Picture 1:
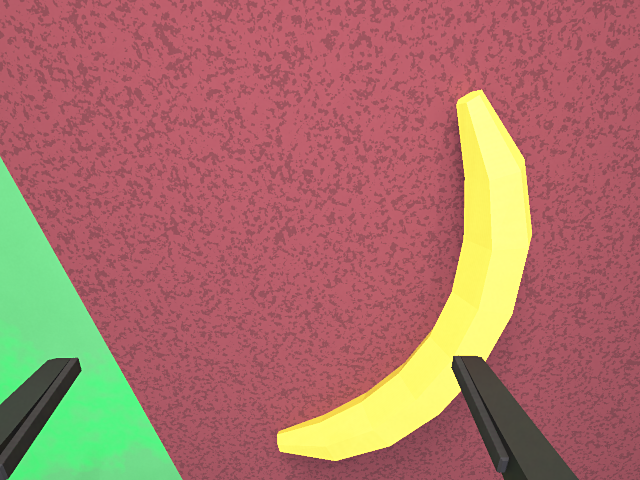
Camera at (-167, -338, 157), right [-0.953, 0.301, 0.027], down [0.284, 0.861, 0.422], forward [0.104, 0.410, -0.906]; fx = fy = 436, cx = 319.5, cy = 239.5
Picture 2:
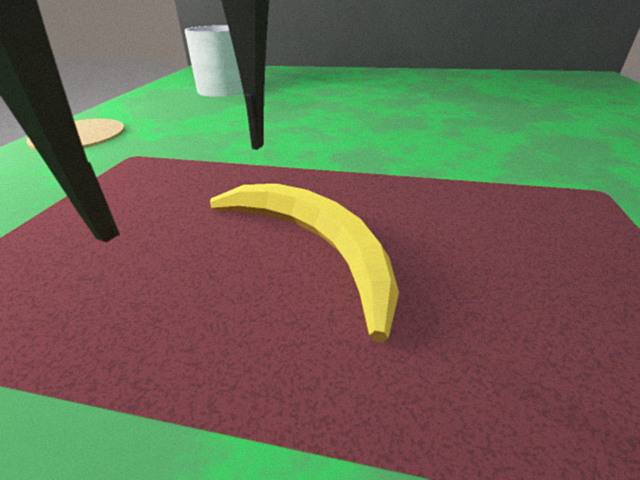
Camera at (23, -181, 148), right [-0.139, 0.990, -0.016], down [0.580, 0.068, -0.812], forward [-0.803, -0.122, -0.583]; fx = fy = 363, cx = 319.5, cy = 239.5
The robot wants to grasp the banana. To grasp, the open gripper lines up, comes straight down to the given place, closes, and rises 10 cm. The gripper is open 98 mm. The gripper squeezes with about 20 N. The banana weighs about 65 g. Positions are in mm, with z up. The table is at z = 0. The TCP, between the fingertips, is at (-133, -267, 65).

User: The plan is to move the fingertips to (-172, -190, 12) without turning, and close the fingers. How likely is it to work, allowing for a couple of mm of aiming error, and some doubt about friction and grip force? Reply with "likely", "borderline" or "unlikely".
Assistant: borderline
